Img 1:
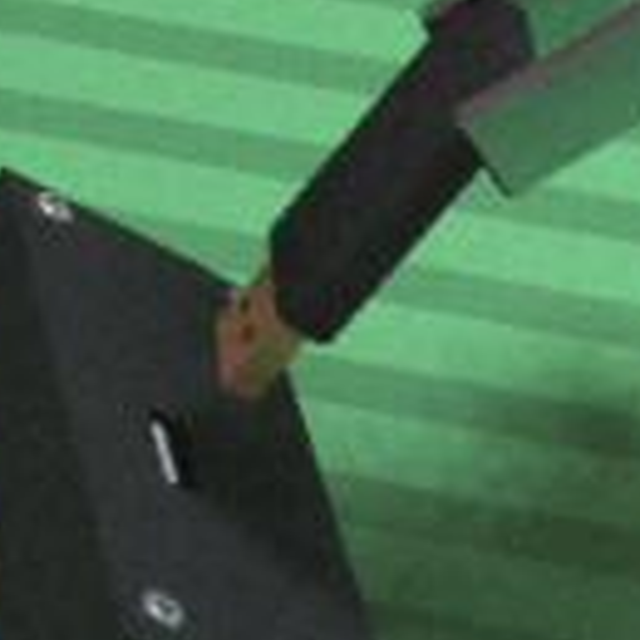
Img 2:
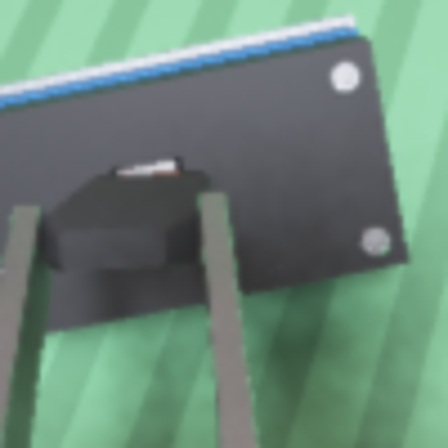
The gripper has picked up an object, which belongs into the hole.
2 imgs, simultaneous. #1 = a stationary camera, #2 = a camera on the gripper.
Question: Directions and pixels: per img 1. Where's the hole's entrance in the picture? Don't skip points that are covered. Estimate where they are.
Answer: [175, 451]
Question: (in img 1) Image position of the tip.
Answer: [233, 363]
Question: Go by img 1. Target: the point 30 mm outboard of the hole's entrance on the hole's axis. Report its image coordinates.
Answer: [343, 270]
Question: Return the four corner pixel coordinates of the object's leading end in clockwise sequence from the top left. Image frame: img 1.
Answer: [214, 322], [246, 339], [254, 404], [220, 387]
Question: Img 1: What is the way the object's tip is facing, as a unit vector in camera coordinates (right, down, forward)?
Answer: [-0.59, 0.68, 0.44]
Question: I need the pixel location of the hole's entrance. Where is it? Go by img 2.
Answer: [147, 176]
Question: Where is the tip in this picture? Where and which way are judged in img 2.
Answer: [158, 184]
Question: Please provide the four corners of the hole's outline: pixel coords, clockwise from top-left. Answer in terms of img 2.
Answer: [109, 169], [180, 154], [186, 183], [115, 197]
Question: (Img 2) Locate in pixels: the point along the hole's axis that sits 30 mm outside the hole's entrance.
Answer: [132, 215]
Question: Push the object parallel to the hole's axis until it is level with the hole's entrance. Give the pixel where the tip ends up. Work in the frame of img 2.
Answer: [162, 171]
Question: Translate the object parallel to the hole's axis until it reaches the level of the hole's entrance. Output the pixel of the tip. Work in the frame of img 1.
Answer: [168, 434]
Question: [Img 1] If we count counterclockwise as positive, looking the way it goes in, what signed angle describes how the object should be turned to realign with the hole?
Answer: 8°
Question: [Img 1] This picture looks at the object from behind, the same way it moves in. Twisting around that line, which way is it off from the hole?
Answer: Clockwise.
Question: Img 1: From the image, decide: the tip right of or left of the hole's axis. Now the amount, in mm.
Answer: Left, 1.9 mm
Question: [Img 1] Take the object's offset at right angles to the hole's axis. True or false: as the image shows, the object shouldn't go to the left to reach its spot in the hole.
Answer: True
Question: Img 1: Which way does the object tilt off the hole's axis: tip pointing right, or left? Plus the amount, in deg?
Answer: Right, 2°
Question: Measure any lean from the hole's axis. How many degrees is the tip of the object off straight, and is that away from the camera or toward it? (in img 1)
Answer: 3°, away from the camera
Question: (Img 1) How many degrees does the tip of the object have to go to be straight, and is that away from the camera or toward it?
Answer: 3°, toward the camera
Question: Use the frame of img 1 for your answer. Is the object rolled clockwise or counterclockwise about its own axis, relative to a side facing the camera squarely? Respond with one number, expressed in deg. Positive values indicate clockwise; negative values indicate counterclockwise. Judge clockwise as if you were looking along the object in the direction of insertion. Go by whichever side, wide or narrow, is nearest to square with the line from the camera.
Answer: -26
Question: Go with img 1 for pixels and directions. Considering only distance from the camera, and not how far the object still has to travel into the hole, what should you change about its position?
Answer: Move it closer to the camera
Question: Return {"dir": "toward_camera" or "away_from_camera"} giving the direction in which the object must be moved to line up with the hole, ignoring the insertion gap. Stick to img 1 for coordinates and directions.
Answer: {"dir": "toward_camera"}
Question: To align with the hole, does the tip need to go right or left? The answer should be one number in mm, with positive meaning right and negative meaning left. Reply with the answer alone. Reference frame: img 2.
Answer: -2.6
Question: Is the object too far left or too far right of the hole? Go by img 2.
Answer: right
